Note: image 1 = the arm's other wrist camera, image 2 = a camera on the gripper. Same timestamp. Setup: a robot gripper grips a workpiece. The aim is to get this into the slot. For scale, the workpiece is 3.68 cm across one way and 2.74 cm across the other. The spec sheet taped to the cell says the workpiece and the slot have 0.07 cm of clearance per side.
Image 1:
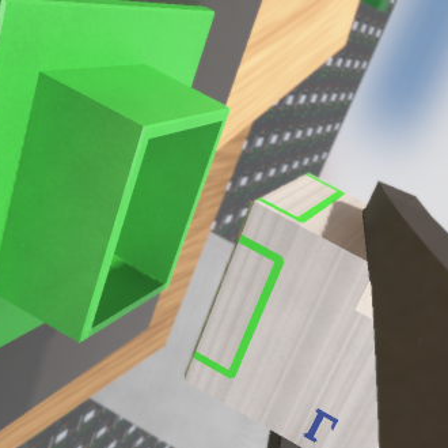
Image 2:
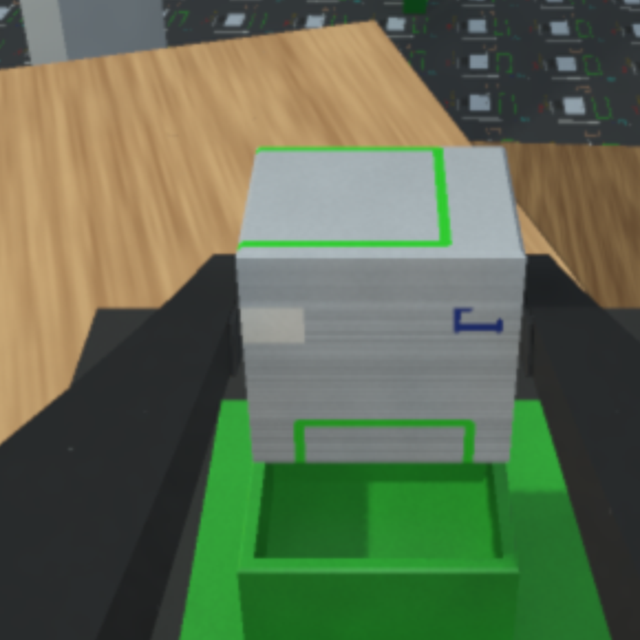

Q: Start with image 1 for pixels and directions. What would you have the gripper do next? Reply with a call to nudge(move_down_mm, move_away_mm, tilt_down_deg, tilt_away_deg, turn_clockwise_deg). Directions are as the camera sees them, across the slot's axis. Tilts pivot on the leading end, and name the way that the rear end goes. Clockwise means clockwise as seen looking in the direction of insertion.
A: nudge(-0.5, 0.1, 0, 0, 0)
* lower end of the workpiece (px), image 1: [245, 272]
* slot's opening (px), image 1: [158, 221]
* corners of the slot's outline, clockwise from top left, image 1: [148, 138], [222, 120], [166, 283], [90, 329]
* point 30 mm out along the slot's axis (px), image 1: [295, 296]
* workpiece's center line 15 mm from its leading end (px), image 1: [314, 310]
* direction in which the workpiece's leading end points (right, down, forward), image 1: [-0.87, -0.48, 0.12]
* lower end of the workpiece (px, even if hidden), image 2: [380, 398]
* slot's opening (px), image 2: [378, 485]
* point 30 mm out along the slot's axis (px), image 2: [378, 344]
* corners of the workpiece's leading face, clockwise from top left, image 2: [273, 343], [488, 343], [503, 461], [258, 461]
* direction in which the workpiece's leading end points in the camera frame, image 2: [0.00, 0.86, 0.52]
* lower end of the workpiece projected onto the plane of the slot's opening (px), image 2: [380, 487]
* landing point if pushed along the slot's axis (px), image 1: [157, 224]
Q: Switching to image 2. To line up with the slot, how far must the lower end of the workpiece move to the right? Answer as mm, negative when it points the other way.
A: 0
